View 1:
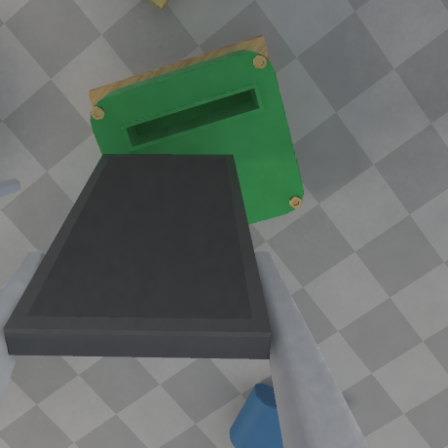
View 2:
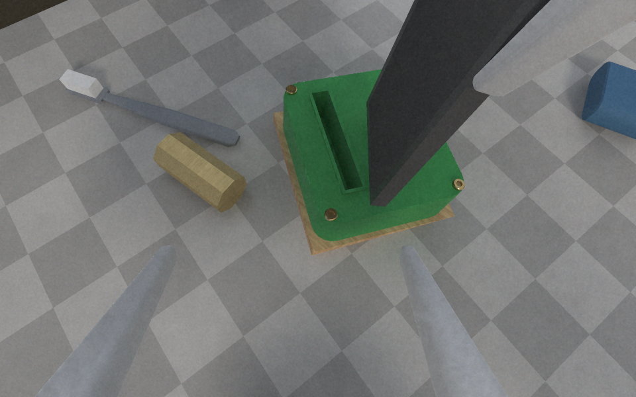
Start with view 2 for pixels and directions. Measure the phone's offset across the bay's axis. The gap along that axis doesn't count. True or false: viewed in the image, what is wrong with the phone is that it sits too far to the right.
True

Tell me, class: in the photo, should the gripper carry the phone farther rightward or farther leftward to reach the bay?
It should carry it farther leftward.

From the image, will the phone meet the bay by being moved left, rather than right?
Yes

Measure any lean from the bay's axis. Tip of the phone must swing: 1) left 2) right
2

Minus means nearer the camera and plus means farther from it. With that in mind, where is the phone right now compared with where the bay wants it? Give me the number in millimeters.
-4.6 mm

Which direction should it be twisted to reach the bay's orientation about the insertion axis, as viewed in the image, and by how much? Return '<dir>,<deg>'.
counterclockwise,17

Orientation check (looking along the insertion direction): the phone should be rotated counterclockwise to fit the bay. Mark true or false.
True
